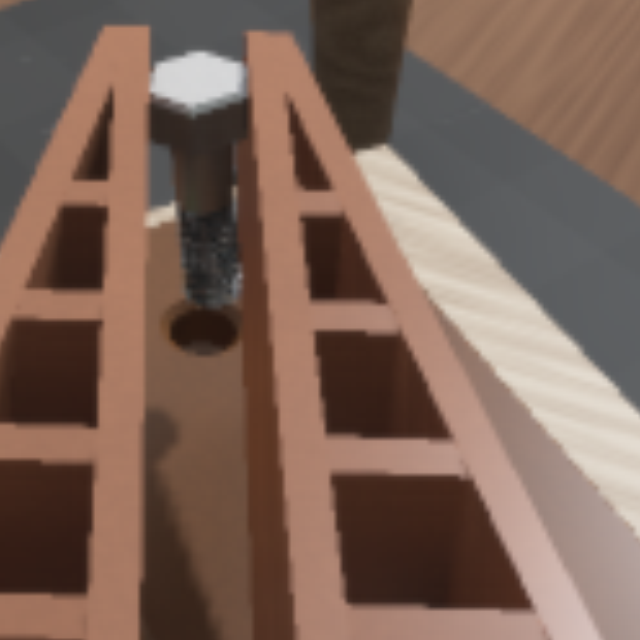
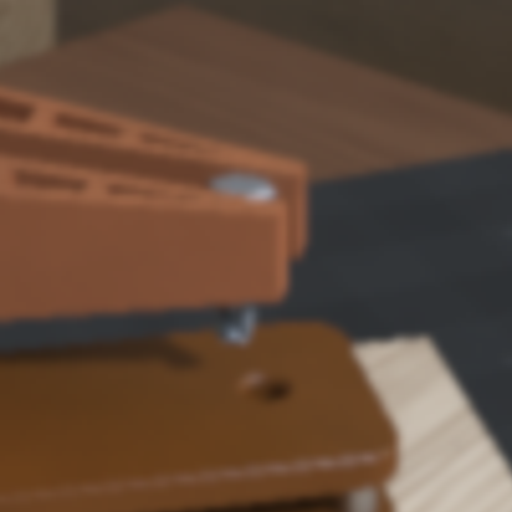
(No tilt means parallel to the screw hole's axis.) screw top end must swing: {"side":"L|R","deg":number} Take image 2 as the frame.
{"side":"L","deg":3}
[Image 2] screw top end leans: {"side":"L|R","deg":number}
{"side":"R","deg":3}
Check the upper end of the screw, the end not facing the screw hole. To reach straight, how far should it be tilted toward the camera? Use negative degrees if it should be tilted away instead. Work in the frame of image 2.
5°
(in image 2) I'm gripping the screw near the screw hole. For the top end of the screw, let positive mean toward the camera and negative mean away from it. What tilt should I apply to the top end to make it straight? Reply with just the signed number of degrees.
5
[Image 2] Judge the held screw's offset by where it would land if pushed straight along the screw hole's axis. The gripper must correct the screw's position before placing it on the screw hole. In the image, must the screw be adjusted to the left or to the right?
To the right
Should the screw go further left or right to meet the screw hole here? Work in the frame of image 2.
right
